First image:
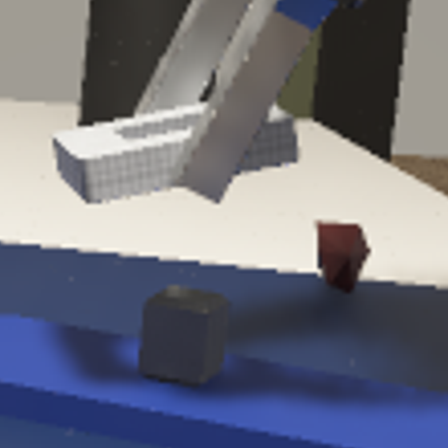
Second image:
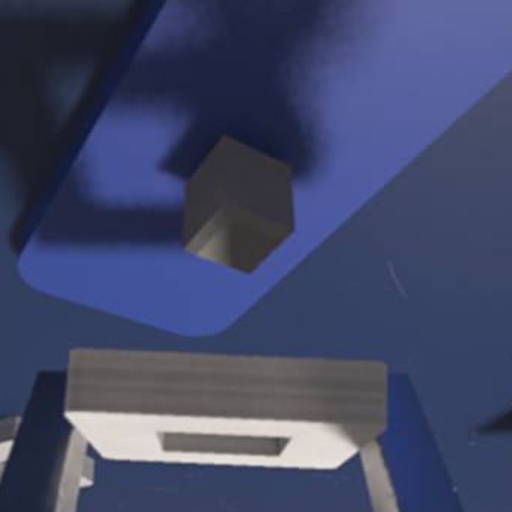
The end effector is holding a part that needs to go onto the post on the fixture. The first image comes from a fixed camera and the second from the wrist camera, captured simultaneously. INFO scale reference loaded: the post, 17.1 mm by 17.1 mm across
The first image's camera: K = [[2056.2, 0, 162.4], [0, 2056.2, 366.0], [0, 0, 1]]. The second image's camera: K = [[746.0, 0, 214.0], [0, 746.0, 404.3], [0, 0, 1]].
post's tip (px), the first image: [188, 293]
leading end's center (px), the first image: [175, 168]
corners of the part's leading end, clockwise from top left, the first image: [57, 174], [253, 135], [303, 161], [87, 205]
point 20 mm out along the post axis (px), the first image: [196, 215]
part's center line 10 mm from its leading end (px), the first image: [168, 128]
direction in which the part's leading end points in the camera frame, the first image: [0.17, 0.95, 0.26]
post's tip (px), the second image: [238, 247]
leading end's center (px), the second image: [224, 390]
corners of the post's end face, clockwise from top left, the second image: [228, 218], [282, 240], [248, 274], [196, 255]
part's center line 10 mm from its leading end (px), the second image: [222, 440]
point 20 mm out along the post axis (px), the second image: [241, 328]
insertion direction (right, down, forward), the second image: [-0.01, -0.89, 0.46]
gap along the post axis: 31 mm
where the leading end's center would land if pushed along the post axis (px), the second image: [222, 265]
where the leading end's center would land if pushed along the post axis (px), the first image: [163, 289]
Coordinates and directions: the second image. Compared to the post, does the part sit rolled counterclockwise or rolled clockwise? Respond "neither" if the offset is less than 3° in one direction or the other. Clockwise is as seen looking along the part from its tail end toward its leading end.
counterclockwise
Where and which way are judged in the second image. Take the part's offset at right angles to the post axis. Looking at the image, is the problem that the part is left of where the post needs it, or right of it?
It's left of it.
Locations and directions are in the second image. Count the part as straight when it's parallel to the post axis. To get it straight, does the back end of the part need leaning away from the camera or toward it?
Toward the camera
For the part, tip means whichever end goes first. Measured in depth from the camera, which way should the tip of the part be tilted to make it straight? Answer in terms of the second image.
Away from the camera
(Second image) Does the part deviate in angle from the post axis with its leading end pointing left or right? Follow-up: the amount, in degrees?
right, 4°
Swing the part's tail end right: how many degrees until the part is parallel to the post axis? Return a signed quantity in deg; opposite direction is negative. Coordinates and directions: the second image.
4
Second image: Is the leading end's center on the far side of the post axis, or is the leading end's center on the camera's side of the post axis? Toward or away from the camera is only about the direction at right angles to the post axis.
far side
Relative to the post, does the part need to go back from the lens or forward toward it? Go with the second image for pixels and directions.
Forward toward the lens, 6 mm.
